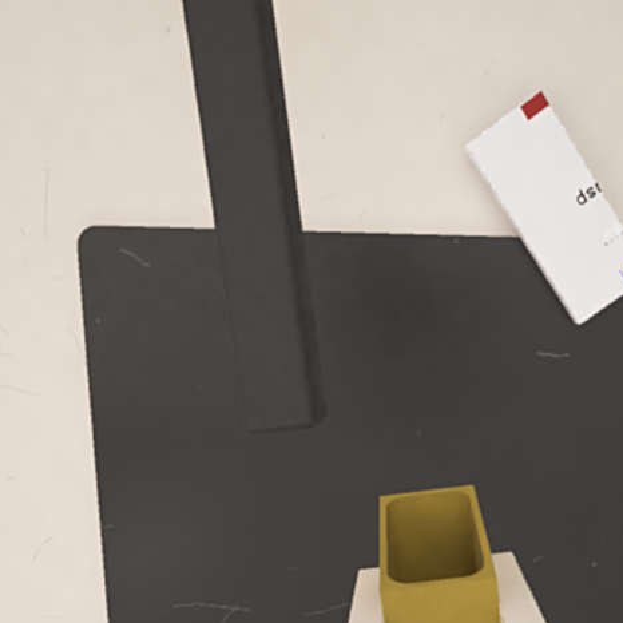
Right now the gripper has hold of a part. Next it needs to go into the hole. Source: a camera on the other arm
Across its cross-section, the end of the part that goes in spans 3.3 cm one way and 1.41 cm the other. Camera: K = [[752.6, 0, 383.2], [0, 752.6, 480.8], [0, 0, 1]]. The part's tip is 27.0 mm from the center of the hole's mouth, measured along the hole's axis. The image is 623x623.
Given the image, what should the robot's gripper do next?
Tilt the part's tail end 18° towards the camera, pivoting on its tip. Twist it 2° clockwise, as seen from its tail end. Shift the part 26.4 mm right and 5.8 mm towards the camera. Then guide it straight in.
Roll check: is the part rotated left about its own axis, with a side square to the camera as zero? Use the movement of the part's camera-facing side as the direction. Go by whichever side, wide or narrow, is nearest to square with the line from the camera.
Yes
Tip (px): (290, 428)
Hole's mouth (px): (431, 532)
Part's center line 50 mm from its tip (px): (256, 184)
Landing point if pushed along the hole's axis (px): (312, 539)
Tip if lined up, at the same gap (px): (417, 418)
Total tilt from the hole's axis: 18°
